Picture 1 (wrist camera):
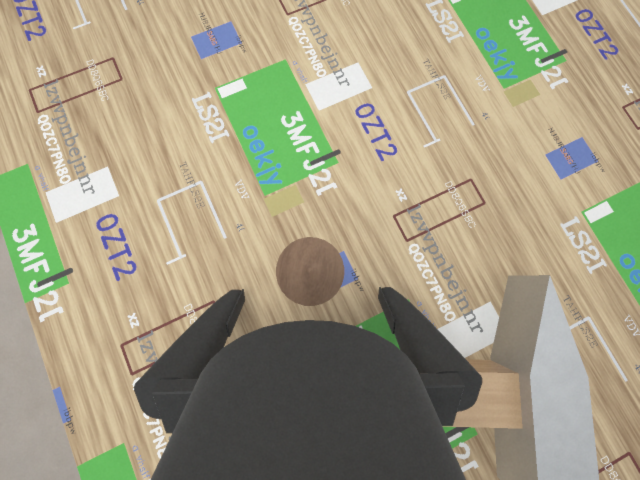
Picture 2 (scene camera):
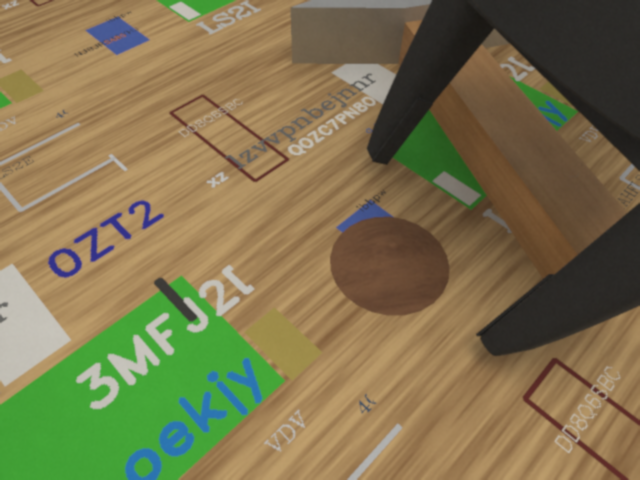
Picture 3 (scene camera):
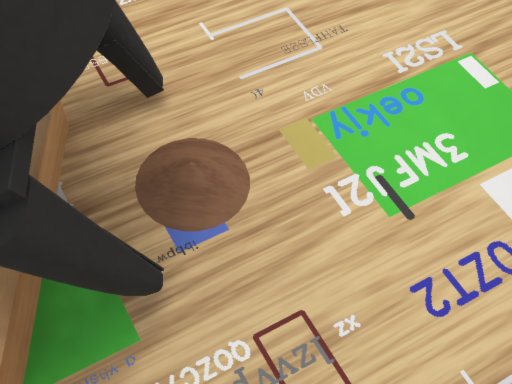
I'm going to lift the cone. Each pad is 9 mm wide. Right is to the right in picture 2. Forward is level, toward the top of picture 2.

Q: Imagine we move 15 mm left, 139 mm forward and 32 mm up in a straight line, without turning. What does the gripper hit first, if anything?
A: The hammer
